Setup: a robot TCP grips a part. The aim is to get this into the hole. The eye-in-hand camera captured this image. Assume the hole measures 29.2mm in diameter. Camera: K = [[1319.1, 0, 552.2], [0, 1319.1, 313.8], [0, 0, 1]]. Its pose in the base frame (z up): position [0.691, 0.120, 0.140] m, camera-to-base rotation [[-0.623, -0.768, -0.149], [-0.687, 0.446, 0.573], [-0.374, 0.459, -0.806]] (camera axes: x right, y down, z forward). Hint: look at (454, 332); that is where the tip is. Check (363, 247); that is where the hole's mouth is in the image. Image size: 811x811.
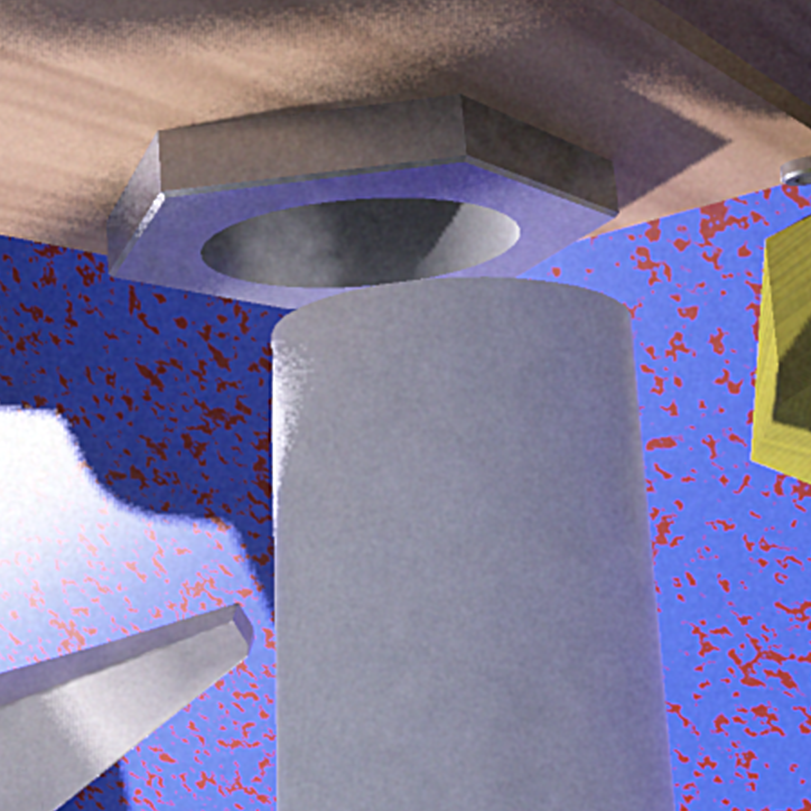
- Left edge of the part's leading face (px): (273, 340)
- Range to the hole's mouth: 12.3 cm

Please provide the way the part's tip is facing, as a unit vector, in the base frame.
[0.74, -0.22, -0.64]

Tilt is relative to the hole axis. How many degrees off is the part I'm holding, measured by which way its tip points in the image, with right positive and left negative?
3°

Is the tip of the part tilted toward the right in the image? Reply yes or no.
yes

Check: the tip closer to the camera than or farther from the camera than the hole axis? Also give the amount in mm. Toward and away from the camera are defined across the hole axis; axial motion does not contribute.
14.0 mm closer

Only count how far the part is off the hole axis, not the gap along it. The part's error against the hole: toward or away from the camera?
Toward
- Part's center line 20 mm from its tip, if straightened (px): (478, 583)

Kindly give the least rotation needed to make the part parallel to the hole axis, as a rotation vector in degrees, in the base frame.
[-1, -4, 0]
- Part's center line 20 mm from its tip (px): (466, 583)
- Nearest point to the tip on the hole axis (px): (373, 372)
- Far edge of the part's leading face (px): (452, 375)
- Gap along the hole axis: 11.7 mm

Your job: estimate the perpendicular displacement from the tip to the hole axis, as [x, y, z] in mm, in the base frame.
[0.4, 14.7, -5.5]
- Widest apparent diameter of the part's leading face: 359 px
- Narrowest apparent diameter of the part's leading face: 97 px
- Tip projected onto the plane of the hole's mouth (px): (440, 194)

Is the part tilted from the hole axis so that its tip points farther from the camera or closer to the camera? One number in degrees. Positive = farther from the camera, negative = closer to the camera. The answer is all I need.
4
